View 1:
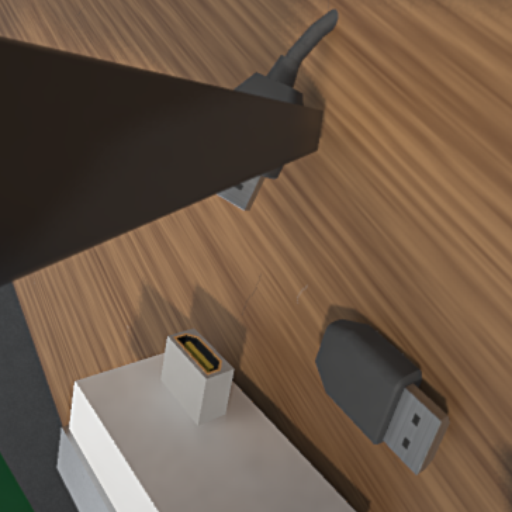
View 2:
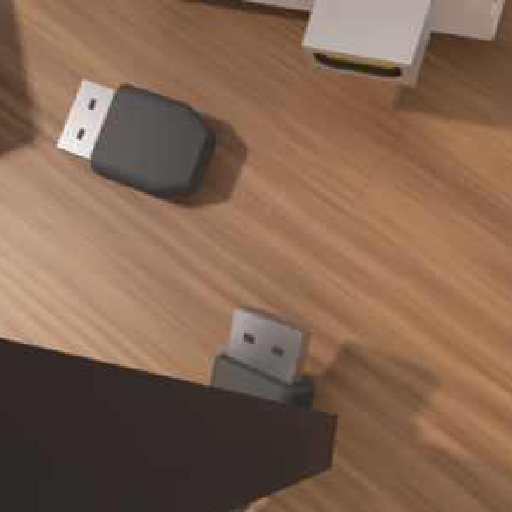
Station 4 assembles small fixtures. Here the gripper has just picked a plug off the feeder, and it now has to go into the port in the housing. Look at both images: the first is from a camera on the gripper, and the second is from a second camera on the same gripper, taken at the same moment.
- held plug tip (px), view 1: (224, 197)
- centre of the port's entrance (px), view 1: (199, 352)
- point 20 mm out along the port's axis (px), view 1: (212, 282)
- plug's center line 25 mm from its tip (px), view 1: (270, 101)
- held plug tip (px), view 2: (276, 318)
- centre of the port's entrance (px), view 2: (358, 66)
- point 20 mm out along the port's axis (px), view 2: (322, 186)
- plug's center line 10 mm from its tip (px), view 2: (264, 374)
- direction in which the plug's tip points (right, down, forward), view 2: [0.18, -0.90, -0.39]
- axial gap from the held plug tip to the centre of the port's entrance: 43 mm
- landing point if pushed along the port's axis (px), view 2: (353, 62)
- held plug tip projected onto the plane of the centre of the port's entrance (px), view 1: (197, 355)

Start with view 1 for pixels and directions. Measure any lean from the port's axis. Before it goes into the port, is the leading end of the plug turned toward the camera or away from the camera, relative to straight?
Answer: toward

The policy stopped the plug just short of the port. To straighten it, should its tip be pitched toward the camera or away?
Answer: Its tip should be pitched away from the camera.

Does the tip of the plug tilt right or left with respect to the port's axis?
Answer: left

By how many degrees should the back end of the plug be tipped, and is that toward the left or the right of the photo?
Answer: 16°, toward the left.

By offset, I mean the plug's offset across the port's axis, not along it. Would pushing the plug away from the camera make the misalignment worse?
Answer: No

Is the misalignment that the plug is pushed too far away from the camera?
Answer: No

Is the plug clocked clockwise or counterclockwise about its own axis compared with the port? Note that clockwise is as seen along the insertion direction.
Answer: counterclockwise
